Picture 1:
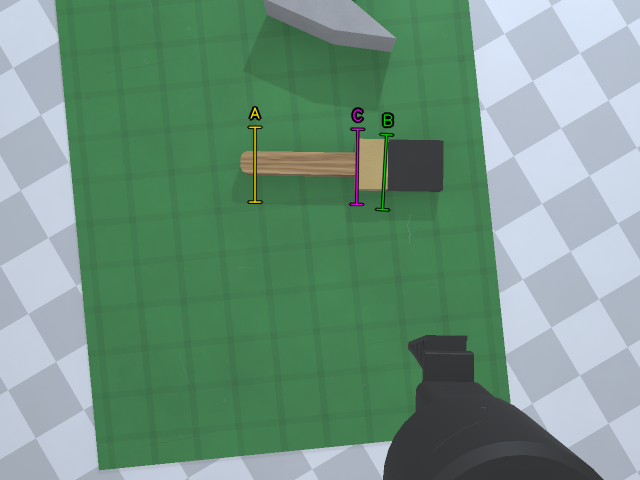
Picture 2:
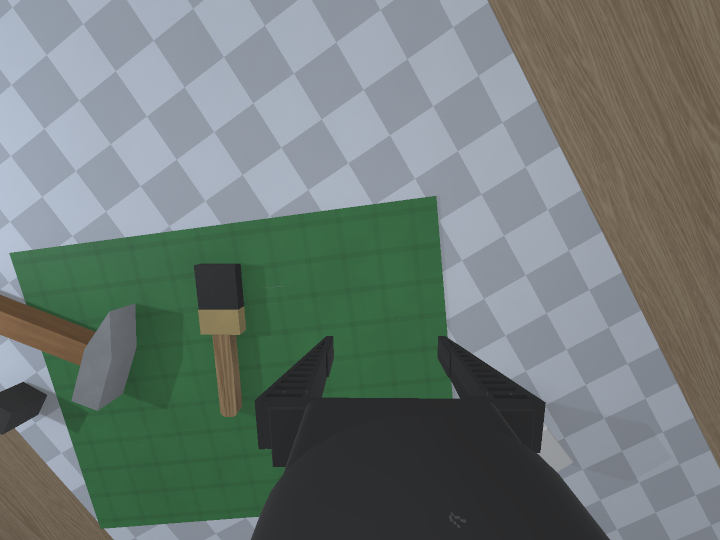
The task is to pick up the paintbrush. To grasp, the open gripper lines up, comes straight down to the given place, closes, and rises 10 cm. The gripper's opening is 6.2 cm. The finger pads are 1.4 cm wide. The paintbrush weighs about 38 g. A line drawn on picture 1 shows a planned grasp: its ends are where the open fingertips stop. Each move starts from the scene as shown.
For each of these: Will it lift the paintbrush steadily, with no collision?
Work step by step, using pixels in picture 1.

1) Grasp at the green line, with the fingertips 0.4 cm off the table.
Open fingertips: [382, 209] and [386, 134]
Way in: clear.
The fingers overlap it by 0.9 cm from their tips.
Width at the pads: 4.0 cm
Once gripped, the pads press on it head-on.
Weight: about 38 g
Center of mass: [357, 165], 2.3 cm horizontally from the middle of where it's gripped
The pads can hold that.
Answer: Yes

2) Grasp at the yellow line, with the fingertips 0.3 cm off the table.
Open fingertips: [255, 127] and [254, 202]
Way in: clear.
The fingers overlap it by 0.9 cm from their tips.
Width at the pads: 1.7 cm
Once gripped, the pads press on it head-on.
Weight: about 38 g
Center of mass: [357, 165], 8.5 cm horizontally from the middle of where it's gripped
The pads can hold that.
Answer: Yes
